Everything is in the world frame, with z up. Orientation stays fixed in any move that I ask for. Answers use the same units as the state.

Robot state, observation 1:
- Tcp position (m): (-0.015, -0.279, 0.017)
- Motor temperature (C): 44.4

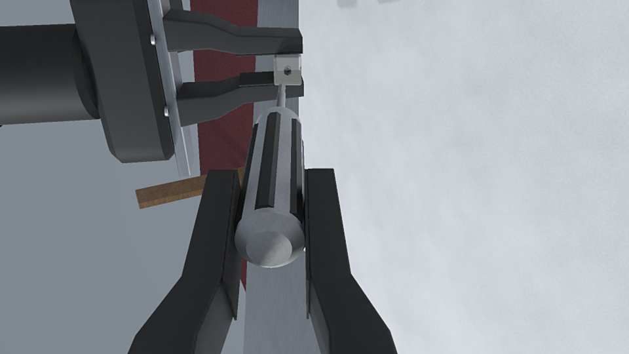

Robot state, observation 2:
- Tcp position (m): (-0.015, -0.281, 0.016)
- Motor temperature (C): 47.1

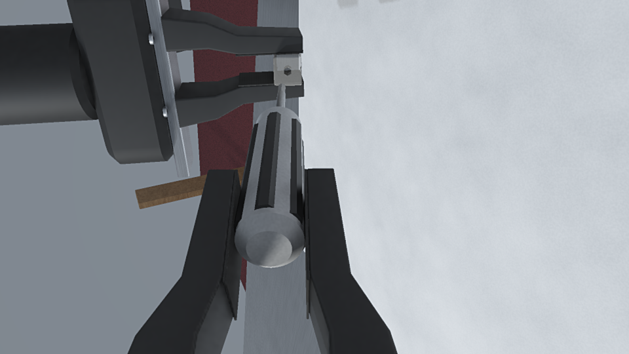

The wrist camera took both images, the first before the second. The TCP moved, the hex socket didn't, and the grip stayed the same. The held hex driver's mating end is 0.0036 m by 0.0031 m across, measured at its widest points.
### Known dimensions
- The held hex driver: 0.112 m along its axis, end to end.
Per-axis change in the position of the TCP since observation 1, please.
(0.000, -0.002, -0.001)
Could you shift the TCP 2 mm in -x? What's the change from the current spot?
(-0.002, 0.000, 0.000)
